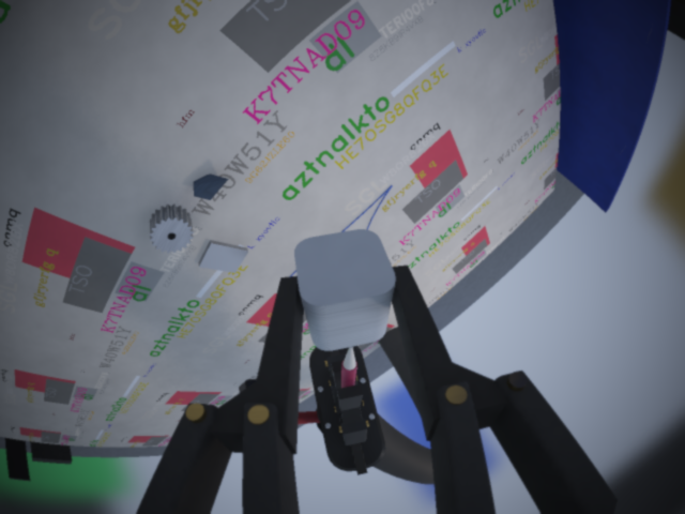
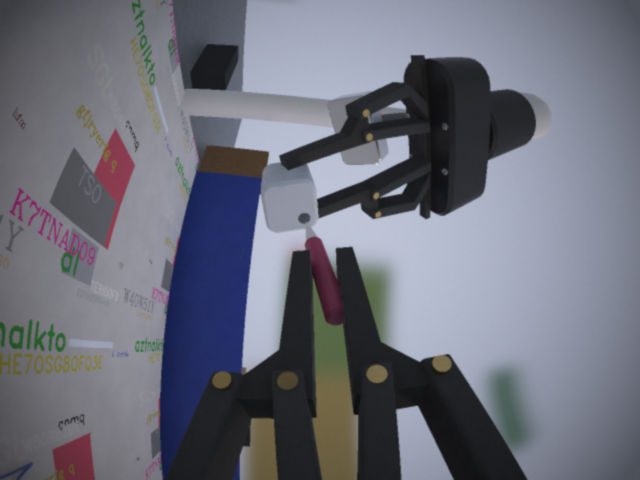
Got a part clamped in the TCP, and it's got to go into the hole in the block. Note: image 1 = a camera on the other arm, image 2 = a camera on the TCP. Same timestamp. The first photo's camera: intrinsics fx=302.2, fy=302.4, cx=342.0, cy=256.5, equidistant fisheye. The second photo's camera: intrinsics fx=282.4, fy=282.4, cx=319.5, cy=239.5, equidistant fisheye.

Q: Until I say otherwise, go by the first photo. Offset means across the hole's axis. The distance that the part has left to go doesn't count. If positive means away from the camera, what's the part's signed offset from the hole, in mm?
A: -1.7 mm
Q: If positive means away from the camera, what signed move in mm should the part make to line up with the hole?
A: +1.7 mm
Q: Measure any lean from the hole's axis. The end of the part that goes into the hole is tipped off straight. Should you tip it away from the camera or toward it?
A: toward
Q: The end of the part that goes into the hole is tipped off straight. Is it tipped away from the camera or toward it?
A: away
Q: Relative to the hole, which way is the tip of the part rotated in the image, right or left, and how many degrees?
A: Right, 2 degrees
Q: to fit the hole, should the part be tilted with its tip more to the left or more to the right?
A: left
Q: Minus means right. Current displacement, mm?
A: 6.0 mm
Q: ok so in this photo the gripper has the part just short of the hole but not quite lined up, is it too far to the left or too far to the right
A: too far to the left
